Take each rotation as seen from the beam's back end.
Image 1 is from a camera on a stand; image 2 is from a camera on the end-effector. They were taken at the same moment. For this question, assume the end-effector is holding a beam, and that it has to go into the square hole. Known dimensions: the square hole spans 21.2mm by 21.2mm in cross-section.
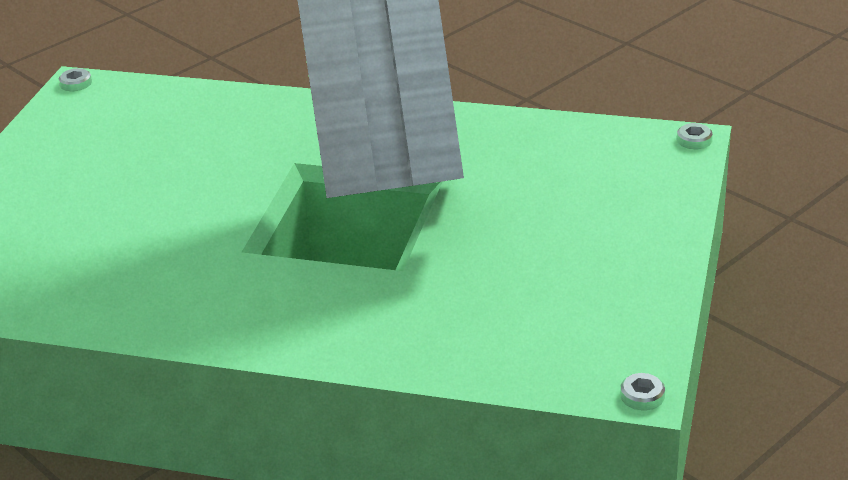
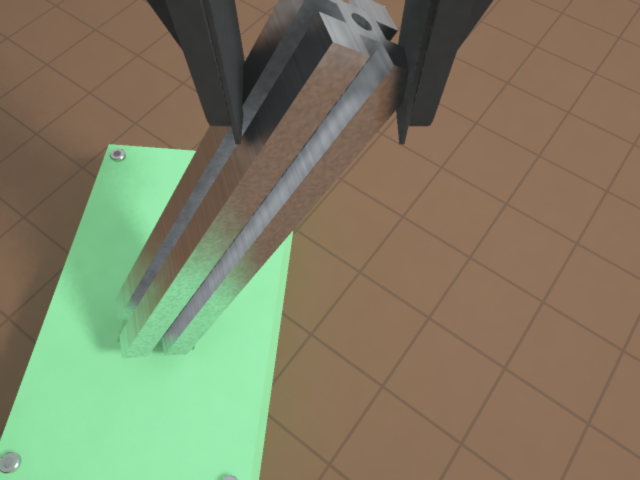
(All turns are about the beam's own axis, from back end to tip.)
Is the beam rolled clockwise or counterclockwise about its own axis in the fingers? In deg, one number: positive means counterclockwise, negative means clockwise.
+19.7
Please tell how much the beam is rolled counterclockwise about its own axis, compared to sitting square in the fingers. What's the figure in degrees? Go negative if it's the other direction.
+19.7
